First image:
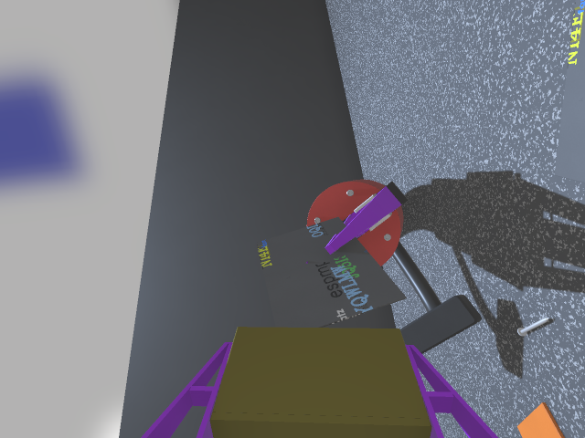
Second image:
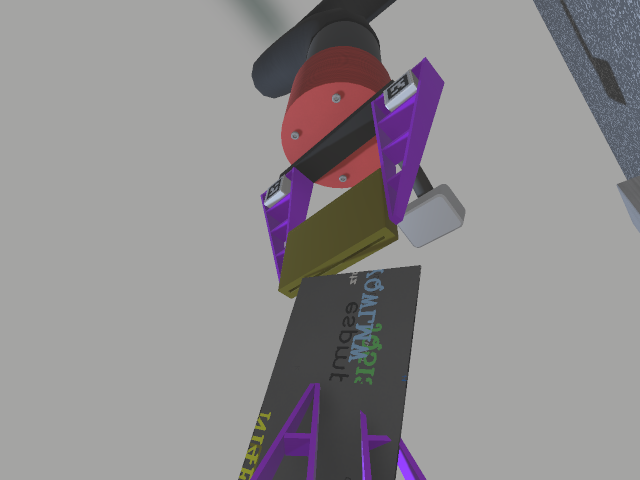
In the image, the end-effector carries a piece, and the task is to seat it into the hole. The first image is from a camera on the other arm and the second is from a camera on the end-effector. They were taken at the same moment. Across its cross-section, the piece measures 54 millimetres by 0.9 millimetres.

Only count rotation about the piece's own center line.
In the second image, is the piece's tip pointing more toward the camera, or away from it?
away
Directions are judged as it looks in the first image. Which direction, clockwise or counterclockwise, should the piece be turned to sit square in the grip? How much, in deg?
counterclockwise, 32°
